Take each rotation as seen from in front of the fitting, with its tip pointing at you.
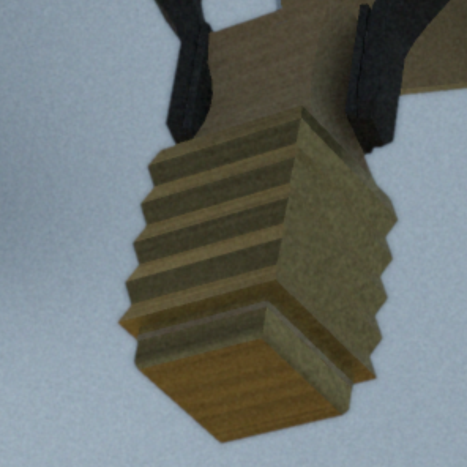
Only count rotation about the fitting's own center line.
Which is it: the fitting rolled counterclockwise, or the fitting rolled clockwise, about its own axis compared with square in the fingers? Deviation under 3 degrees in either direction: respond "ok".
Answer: counterclockwise
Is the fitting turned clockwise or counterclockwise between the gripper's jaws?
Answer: counterclockwise
